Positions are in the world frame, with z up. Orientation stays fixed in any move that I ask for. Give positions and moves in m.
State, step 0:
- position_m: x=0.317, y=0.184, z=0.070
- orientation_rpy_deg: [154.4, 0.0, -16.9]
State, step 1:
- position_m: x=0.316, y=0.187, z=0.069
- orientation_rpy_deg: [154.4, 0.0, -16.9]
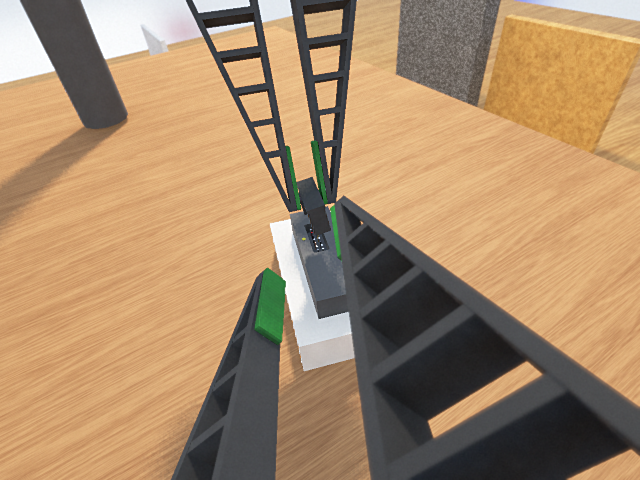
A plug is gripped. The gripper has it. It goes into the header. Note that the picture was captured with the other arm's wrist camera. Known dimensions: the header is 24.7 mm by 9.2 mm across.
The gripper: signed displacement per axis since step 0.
x=-0.001, y=0.003, z=-0.001
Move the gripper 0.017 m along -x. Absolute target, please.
x=0.299, y=0.187, z=0.069
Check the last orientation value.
[154.4, 0.0, -16.9]
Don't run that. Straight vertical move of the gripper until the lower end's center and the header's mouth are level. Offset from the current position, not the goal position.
x=0.000, y=0.000, z=-0.021
